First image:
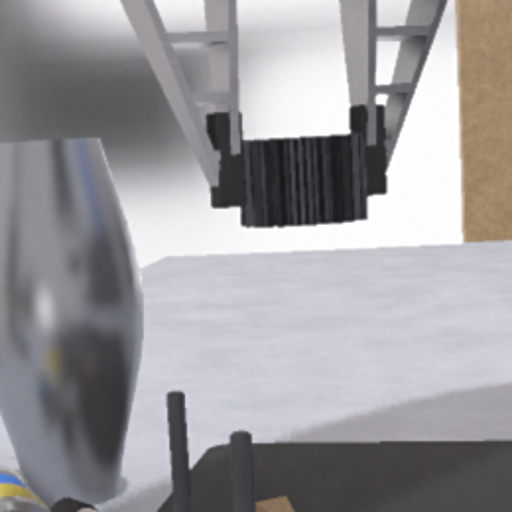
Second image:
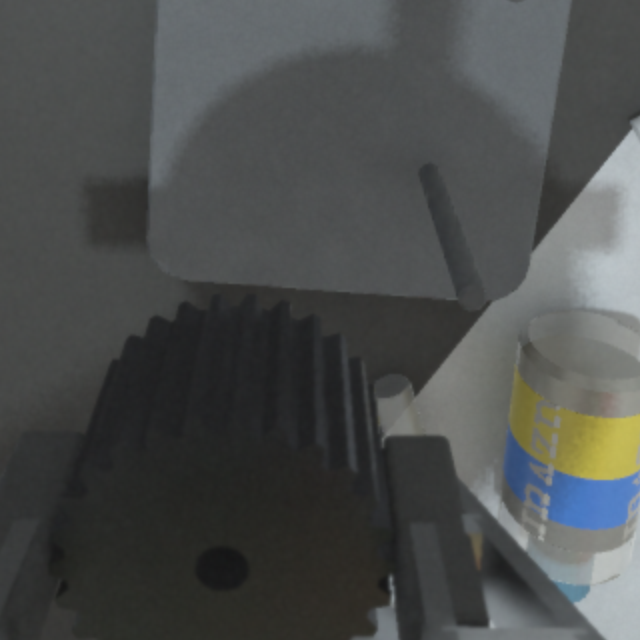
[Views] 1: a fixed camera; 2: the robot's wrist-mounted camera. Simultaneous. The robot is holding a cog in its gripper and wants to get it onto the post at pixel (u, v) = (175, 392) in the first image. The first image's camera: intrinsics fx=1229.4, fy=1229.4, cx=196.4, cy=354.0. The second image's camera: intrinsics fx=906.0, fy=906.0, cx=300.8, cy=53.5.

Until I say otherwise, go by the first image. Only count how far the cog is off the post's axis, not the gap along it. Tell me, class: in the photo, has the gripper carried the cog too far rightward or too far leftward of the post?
It has carried it too far rightward.
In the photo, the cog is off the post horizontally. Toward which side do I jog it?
The left side
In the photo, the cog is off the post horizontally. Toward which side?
The right side
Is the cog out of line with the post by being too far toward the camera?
No
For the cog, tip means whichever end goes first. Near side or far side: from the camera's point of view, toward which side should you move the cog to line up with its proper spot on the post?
Near side
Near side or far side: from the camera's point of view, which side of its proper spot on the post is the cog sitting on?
Far side
